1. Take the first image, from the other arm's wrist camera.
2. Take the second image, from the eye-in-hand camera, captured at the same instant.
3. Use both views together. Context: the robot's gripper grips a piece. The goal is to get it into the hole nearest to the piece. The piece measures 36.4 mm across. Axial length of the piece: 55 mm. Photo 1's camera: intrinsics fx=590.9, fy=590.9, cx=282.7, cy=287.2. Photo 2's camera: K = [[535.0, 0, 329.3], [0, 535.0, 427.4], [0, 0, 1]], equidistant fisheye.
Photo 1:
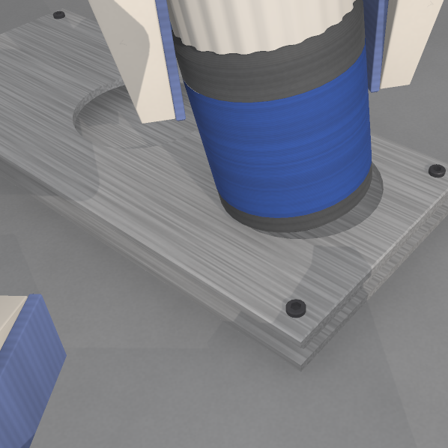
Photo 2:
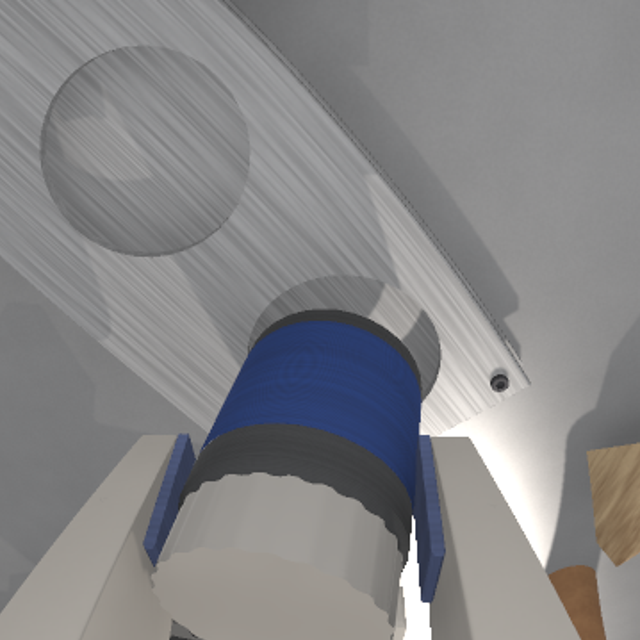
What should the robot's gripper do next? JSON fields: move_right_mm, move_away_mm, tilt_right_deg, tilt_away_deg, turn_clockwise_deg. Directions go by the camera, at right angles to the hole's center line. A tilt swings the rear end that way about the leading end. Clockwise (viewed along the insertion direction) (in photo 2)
{"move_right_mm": 2.0, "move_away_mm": -3.2, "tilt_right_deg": 8, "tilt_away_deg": 0, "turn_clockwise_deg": 0}
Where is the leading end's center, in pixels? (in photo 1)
(295,184)
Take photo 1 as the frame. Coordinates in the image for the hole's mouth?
(301,183)
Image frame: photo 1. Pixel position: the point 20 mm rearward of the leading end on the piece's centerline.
(282,111)
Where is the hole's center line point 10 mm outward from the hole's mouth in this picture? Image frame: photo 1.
(301,148)
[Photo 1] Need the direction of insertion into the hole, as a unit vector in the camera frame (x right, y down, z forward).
[0.02, 0.67, 0.74]
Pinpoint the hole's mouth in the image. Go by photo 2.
(344,362)
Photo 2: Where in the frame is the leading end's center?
(333,381)
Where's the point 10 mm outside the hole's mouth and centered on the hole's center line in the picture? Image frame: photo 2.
(343,392)
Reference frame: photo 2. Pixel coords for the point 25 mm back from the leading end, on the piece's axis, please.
(310,468)
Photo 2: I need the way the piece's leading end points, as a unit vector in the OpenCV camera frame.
[0.17, -0.66, 0.73]
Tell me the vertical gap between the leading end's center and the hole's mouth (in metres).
0.0023
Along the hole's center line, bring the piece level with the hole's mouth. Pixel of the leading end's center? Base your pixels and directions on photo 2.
(334,374)
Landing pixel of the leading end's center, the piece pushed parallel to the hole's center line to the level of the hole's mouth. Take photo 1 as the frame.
(295,192)
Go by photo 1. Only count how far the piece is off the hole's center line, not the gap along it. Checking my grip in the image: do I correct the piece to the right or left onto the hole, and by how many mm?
Right, 1.3 mm
